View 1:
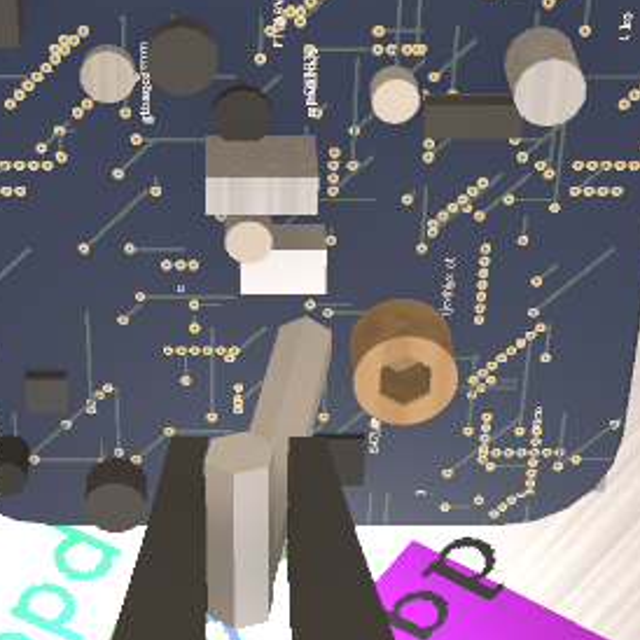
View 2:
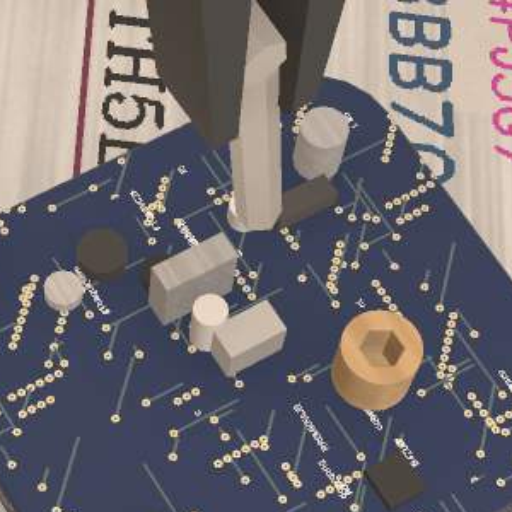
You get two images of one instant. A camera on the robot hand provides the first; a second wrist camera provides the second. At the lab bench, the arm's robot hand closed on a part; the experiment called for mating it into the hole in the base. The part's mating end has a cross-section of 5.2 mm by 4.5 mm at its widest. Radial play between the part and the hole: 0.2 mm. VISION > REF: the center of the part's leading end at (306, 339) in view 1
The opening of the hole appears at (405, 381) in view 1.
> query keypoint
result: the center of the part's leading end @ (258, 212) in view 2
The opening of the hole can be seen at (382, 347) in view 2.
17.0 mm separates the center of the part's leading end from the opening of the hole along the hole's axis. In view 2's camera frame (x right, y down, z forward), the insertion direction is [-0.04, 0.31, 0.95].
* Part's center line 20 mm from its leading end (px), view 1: (269, 475)
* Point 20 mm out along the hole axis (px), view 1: (422, 500)
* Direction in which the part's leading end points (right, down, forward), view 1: [0.18, -0.62, 0.77]
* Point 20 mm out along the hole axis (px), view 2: (418, 260)
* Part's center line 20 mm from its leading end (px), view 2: (253, 119)
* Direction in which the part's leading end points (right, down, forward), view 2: [0.10, 0.19, 0.98]
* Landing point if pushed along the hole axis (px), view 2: (243, 290)
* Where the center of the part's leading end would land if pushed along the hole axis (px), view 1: (299, 245)
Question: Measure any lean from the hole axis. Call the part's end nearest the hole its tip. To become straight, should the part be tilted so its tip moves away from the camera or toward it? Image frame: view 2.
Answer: It should be tilted so its tip moves toward the camera.
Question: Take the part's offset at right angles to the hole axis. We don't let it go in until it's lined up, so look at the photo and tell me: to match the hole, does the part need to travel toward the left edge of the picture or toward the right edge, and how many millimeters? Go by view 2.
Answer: Toward the right edge, 18 mm
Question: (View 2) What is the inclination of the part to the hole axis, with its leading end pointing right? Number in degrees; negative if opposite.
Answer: 6
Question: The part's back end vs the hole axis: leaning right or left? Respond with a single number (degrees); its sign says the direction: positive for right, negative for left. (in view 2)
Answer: -6
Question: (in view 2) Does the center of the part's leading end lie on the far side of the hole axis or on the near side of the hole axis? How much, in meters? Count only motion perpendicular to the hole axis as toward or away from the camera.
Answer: Far side, 0.002 m
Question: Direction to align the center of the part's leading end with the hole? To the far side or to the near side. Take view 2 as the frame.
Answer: Near side
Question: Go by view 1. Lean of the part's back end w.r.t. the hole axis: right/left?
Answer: Left
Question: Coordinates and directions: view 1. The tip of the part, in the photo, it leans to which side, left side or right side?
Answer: right
